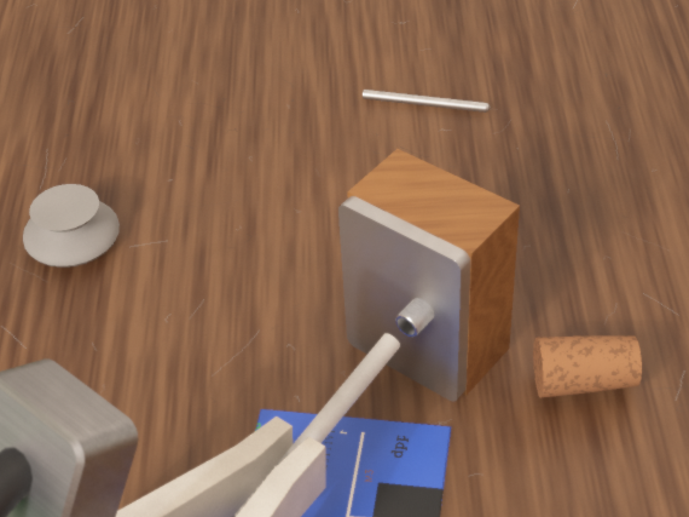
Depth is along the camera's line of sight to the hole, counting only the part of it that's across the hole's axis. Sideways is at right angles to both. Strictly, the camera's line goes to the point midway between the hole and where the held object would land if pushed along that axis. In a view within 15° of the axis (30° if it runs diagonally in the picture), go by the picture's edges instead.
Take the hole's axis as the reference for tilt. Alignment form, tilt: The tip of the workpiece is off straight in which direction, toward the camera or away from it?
The tip is off straight by 10° toward the camera.

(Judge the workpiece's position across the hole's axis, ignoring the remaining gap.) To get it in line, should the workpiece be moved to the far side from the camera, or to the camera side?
To the camera side, 1.8 mm.

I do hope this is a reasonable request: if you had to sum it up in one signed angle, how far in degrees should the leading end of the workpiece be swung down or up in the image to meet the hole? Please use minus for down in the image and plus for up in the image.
-5°

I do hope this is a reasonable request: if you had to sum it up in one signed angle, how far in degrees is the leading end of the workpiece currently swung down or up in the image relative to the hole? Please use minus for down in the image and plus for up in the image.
+5°
